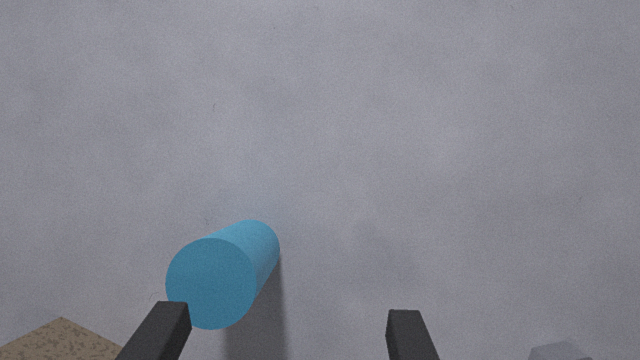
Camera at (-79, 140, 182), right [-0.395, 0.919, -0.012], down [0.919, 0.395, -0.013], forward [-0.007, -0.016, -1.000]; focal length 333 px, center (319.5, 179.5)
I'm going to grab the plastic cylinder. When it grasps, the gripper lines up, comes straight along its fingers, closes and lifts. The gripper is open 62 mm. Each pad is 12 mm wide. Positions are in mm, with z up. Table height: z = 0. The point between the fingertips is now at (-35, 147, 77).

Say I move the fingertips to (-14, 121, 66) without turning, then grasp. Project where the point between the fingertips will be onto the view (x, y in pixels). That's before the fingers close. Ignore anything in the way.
(201, 333)

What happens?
The fingers miss it, and close on air.

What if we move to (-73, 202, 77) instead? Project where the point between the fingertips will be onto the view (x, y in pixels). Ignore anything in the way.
(497, 279)
